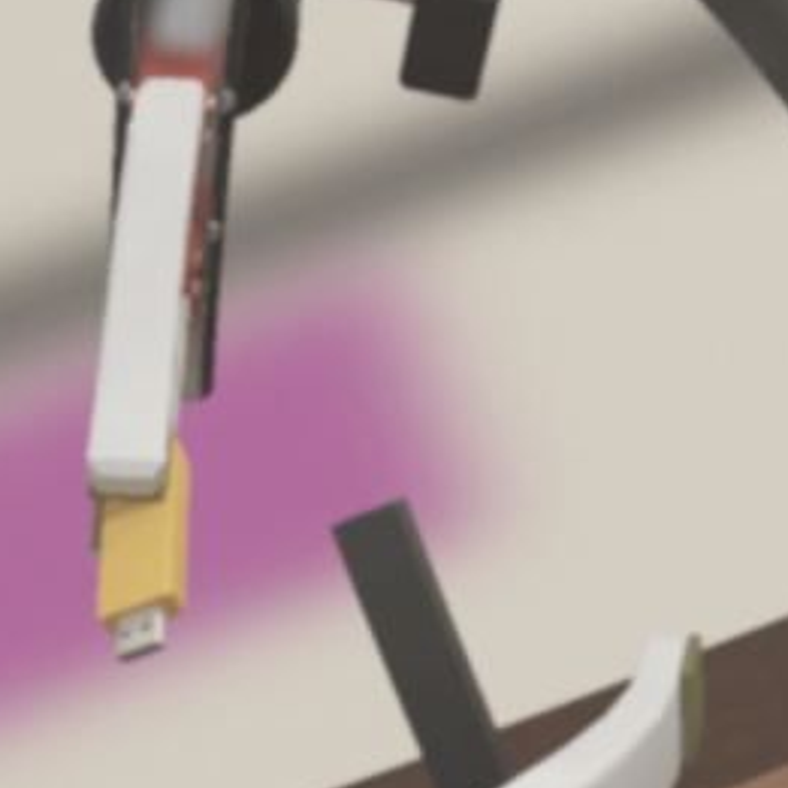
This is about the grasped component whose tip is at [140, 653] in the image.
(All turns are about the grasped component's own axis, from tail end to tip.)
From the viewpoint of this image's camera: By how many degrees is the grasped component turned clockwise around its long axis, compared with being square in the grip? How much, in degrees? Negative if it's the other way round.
-31
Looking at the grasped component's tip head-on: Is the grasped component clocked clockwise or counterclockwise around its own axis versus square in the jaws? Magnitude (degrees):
31 degrees counterclockwise
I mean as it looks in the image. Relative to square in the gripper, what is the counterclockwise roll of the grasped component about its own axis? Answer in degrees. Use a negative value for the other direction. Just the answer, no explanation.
31
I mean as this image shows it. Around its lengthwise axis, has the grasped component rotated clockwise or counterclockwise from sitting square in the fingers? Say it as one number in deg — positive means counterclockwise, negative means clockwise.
31
